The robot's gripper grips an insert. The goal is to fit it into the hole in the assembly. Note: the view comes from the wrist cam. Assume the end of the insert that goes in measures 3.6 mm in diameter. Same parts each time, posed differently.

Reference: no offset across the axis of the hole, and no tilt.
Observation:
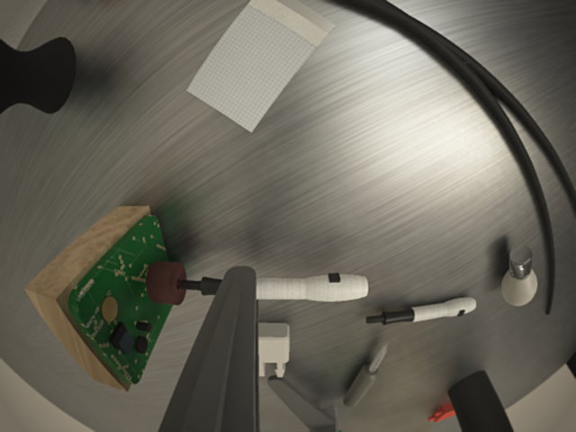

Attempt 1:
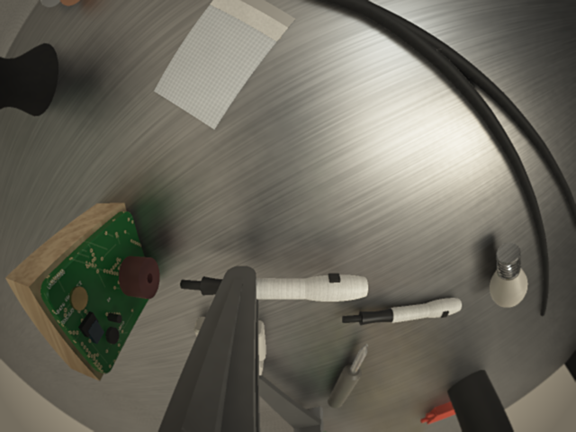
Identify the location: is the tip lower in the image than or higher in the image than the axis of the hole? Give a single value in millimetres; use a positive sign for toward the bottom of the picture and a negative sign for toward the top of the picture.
1
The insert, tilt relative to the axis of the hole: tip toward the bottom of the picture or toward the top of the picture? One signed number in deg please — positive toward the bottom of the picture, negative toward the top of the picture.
0
